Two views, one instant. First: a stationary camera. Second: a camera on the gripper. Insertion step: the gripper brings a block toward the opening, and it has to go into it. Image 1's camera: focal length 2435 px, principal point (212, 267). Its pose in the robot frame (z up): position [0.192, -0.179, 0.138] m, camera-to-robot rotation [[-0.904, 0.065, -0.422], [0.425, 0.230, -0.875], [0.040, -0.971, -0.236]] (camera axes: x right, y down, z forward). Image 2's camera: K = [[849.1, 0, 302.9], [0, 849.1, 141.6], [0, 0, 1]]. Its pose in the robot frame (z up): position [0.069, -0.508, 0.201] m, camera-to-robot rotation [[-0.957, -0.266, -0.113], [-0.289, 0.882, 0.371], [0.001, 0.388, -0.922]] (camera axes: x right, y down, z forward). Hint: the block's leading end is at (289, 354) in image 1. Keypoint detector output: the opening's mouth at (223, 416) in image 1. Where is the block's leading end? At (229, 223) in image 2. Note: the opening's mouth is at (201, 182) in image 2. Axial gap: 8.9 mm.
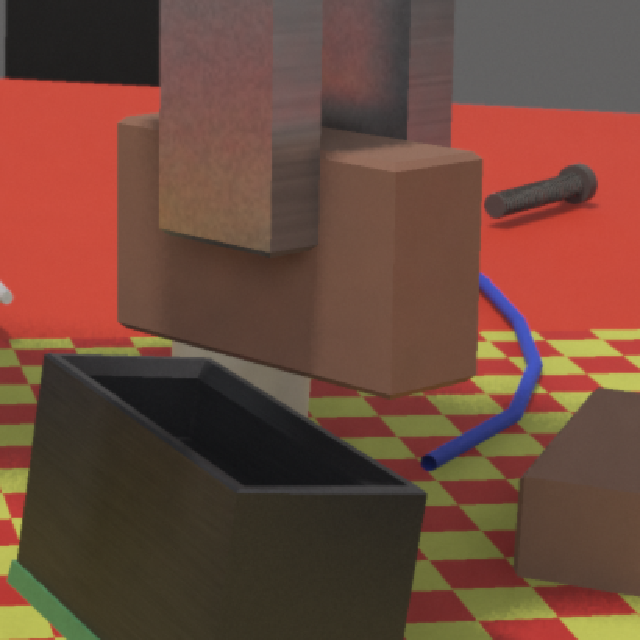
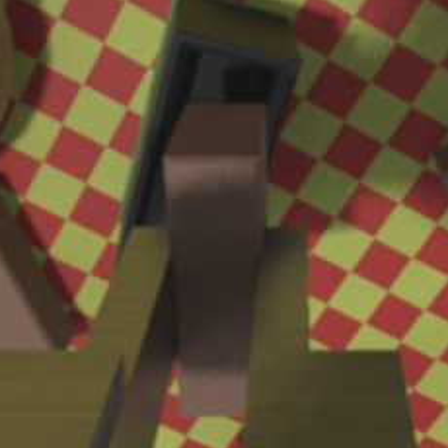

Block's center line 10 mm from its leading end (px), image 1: (290, 273)
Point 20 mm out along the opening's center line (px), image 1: (246, 257)
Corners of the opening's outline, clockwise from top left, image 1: (79, 359), (199, 363), (386, 481), (251, 480)
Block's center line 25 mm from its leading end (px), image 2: (217, 290)
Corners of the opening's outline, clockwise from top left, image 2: (189, 52), (279, 74), (212, 295), (129, 280)
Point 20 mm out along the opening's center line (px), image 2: (201, 234)
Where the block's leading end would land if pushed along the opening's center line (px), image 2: (228, 200)
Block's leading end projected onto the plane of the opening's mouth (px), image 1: (278, 424)
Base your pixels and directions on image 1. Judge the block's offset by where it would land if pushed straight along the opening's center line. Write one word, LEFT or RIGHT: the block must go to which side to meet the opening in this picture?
LEFT
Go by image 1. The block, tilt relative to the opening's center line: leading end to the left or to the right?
Right
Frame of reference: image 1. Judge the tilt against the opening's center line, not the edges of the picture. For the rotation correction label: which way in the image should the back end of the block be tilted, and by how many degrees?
Right, 8°
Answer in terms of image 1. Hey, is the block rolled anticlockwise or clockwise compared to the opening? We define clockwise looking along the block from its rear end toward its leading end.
Anticlockwise
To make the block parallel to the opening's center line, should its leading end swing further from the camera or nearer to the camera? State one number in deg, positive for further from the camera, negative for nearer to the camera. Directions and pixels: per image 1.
-1
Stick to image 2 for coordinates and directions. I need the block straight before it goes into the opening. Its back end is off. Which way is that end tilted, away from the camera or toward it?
Toward the camera.
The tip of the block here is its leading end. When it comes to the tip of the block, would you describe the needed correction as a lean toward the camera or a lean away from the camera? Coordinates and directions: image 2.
Toward
